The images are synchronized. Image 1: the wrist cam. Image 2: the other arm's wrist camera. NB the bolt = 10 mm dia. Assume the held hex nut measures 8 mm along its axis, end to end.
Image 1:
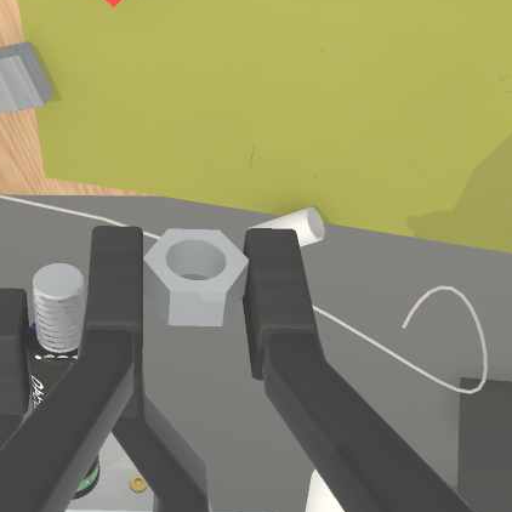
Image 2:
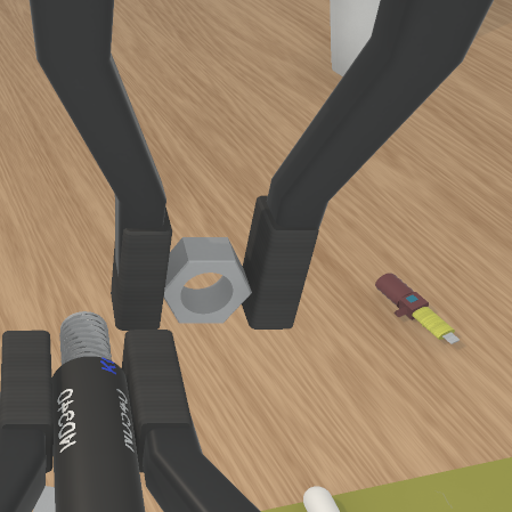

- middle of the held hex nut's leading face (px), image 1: [192, 294]
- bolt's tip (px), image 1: [58, 279]
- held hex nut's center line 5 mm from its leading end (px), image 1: [194, 274]
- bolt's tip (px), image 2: [83, 328]
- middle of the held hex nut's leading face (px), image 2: [206, 293]
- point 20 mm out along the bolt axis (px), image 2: [78, 271]
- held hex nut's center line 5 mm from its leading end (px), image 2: [202, 279]
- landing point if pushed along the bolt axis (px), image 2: [209, 303]
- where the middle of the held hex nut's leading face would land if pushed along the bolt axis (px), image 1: [191, 306]
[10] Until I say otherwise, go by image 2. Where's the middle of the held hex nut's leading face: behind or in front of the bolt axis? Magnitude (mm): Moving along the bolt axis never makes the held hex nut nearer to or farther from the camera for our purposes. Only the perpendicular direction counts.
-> in front, 0.6 mm
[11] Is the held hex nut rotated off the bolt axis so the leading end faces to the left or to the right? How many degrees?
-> 0°
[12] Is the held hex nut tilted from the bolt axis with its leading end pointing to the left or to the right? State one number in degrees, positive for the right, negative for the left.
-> 0
